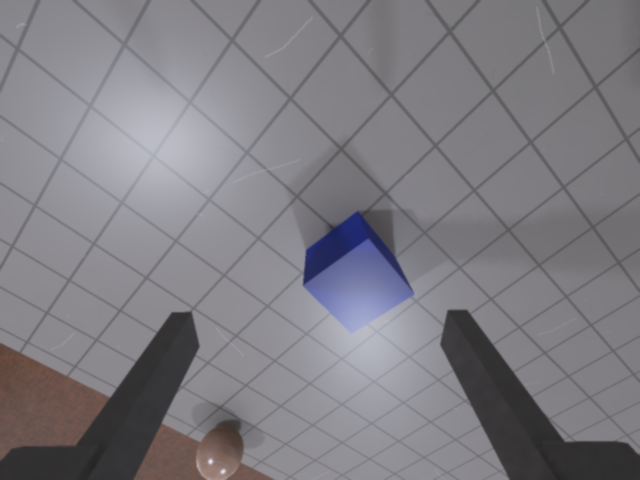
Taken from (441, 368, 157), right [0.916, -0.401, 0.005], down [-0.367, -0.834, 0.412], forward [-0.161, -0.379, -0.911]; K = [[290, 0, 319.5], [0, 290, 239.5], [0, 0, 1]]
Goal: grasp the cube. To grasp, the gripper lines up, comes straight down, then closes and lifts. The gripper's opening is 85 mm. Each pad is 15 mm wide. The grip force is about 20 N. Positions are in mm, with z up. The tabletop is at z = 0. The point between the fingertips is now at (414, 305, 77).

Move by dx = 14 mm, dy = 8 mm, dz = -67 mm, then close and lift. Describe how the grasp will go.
It slips out as the fingers close.

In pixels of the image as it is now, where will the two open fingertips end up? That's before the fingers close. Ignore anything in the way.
(258, 221) and (415, 220)

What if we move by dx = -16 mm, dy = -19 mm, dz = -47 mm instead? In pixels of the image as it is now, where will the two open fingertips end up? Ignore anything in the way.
(225, 300) and (385, 299)

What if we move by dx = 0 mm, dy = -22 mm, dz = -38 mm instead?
(251, 305) and (422, 304)

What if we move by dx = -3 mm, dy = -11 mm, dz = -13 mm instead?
(218, 326) and (428, 325)

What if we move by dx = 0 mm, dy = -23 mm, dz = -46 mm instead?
(256, 298) and (418, 296)

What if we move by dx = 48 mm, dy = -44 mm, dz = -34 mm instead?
(358, 311) and (533, 310)

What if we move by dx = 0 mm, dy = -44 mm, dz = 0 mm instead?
(258, 404) and (467, 403)

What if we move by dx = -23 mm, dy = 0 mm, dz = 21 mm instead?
(104, 400) and (391, 397)
